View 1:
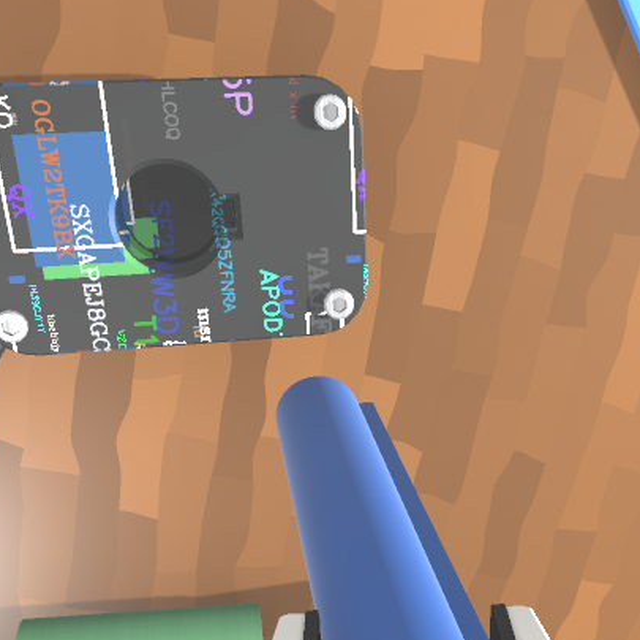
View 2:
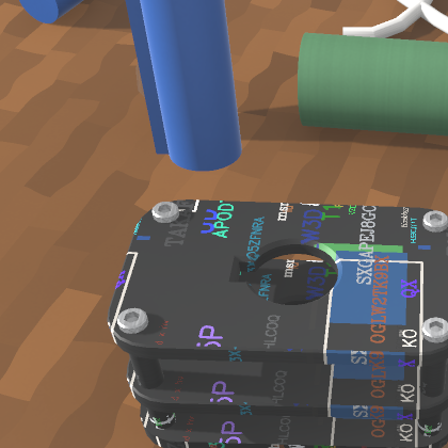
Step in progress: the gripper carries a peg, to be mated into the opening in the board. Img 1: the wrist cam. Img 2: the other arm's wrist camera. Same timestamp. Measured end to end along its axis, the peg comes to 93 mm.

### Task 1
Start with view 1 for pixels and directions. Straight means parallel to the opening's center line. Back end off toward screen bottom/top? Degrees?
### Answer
Toward screen bottom, 3°

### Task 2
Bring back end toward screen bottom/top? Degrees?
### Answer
Toward screen top, 3°

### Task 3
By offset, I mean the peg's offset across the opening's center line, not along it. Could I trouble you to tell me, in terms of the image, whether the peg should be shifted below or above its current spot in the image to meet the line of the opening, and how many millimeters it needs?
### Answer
Above, 34.7 mm

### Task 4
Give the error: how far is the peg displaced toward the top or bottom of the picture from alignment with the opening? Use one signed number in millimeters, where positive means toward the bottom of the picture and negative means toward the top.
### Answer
+34.7 mm

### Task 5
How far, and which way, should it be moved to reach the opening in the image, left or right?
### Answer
23.6 mm left

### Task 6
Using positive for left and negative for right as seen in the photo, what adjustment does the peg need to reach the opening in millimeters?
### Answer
+23.6 mm

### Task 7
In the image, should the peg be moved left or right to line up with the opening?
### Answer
Left
